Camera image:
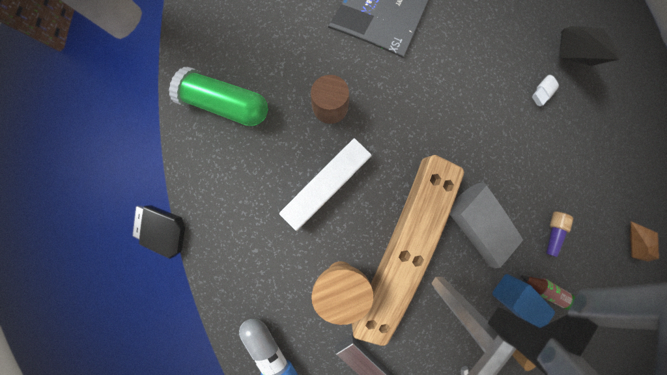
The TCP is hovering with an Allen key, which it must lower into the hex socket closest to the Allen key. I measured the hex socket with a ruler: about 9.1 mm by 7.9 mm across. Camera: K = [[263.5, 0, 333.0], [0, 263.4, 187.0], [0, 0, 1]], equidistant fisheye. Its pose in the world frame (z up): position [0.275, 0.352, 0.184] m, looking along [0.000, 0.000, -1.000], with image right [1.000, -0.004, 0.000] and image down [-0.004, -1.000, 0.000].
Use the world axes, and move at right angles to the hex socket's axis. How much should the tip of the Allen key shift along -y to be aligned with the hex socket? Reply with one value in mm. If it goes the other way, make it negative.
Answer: -3
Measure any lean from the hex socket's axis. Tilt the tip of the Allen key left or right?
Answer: Left
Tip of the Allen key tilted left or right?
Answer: Right
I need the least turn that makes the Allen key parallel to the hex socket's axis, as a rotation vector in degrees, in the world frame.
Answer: [2, 6, 0]
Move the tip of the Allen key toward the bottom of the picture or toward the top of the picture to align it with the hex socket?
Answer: Up
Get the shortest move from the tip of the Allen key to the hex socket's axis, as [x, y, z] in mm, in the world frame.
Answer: [-0.9, 3.0, 0.0]
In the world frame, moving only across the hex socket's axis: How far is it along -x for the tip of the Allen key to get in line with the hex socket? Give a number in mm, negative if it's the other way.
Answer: 1
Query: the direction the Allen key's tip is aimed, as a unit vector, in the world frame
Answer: [0.10, -0.04, -0.99]
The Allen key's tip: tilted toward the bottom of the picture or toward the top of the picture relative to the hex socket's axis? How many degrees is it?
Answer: Down, 2°
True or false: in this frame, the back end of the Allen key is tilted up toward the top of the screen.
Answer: True
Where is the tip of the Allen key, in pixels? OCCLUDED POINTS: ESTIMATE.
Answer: (438, 282)
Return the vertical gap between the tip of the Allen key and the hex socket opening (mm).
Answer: 37 mm
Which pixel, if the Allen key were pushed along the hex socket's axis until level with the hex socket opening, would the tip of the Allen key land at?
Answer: (419, 265)
